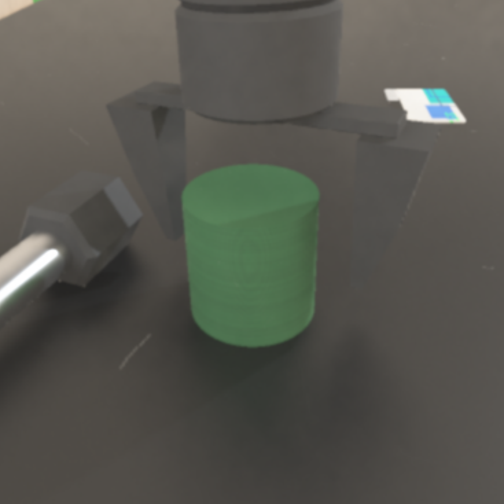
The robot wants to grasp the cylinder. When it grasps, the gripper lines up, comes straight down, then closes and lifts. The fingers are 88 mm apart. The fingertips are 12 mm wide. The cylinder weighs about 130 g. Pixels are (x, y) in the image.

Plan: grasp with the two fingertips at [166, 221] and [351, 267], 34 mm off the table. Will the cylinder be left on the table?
No.
